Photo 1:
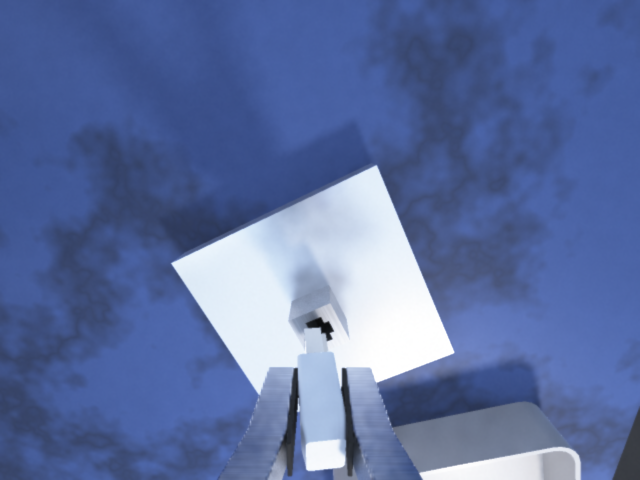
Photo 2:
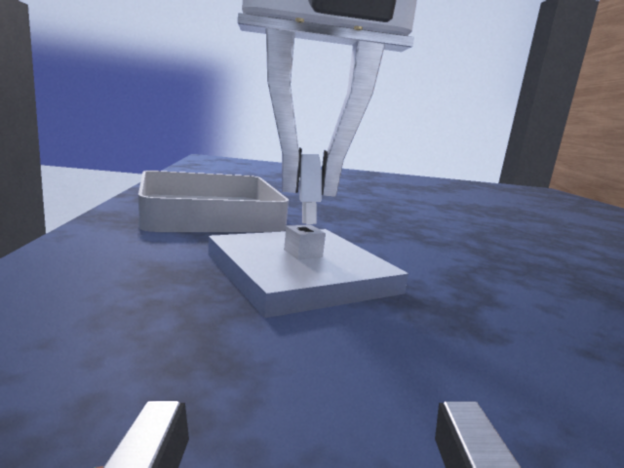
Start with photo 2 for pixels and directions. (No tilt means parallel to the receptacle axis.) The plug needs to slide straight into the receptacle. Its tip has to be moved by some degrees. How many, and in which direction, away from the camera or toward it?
7.8 degrees, away from the camera.

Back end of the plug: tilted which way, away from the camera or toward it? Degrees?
Away from the camera, 7.8°

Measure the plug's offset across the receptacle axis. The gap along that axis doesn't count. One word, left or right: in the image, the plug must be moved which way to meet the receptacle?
left

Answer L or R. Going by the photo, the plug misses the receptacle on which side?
R

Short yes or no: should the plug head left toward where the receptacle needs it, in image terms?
Yes

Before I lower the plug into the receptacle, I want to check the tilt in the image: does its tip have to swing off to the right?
No
